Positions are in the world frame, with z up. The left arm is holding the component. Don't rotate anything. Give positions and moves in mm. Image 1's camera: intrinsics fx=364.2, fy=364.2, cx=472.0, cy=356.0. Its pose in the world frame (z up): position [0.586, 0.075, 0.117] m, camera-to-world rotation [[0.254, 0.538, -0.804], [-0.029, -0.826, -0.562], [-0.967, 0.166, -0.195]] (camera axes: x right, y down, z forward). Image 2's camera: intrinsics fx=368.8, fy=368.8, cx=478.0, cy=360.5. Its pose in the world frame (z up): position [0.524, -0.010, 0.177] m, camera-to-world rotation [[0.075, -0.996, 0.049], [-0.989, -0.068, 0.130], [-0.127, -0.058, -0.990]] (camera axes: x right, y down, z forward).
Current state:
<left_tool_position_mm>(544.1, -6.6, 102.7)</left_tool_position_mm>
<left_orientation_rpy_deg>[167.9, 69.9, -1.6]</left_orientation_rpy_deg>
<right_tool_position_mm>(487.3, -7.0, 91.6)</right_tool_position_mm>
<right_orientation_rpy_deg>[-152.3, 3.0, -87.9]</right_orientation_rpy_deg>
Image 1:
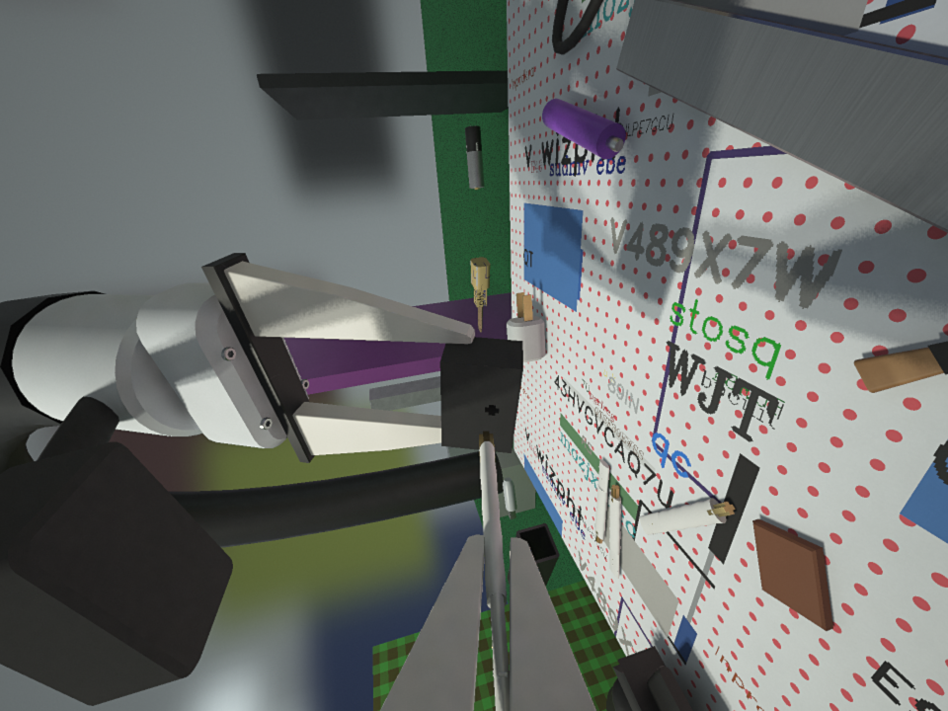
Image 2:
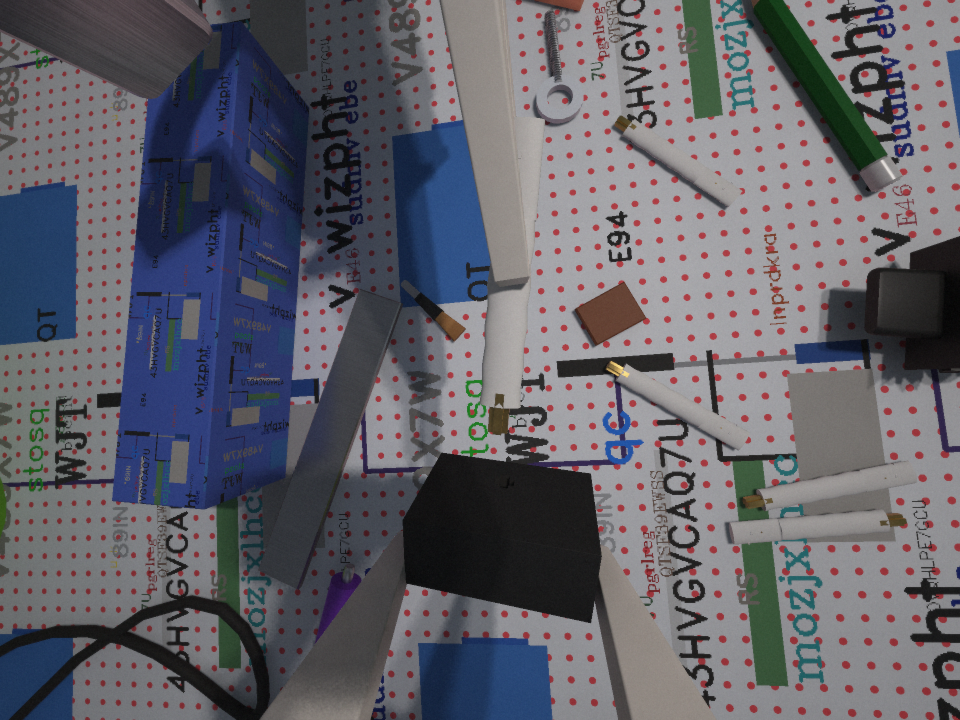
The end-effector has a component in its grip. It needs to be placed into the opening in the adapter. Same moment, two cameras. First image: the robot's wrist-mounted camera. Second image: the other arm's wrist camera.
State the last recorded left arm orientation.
[167.9, 69.9, -1.6]
